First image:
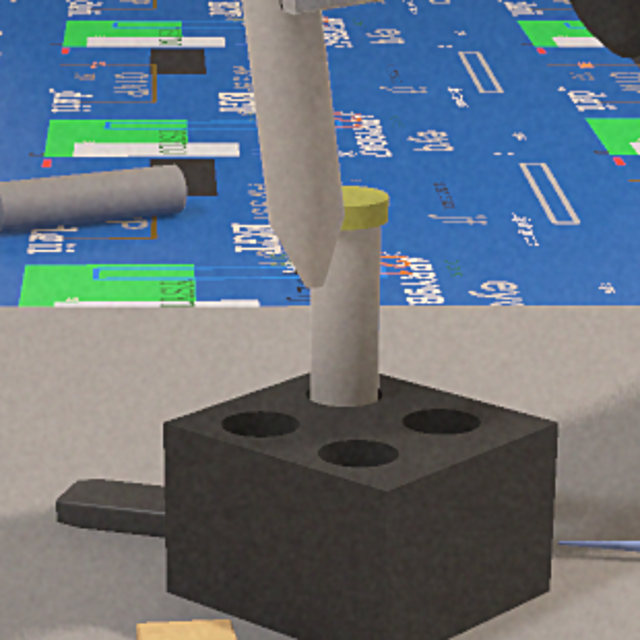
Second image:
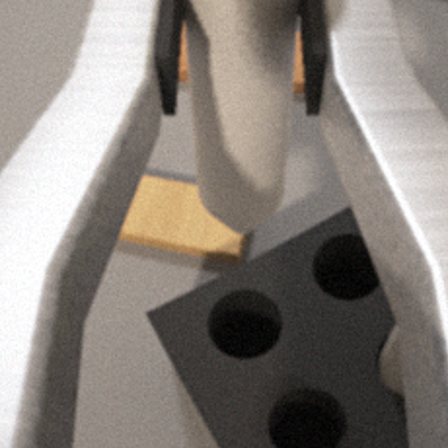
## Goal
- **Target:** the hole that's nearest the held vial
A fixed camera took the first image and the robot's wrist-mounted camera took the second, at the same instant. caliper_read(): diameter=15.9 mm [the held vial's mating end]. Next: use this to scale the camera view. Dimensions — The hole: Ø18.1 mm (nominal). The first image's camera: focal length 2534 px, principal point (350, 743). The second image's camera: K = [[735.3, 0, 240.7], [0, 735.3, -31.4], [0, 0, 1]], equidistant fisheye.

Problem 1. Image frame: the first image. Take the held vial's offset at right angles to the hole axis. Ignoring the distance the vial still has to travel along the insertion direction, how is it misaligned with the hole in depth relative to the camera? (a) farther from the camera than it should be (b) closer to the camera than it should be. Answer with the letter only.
b

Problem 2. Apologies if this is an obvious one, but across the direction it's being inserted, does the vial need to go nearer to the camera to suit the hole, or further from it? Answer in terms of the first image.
further

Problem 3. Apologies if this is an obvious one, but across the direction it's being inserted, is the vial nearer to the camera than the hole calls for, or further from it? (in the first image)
nearer

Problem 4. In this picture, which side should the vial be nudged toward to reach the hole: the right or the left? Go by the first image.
It should be nudged toward the right.

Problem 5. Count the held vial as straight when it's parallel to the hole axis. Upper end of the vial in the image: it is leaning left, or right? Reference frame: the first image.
left

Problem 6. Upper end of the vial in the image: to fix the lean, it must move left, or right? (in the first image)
right

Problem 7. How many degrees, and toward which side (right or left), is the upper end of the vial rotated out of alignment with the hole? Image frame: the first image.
7.0° to the left
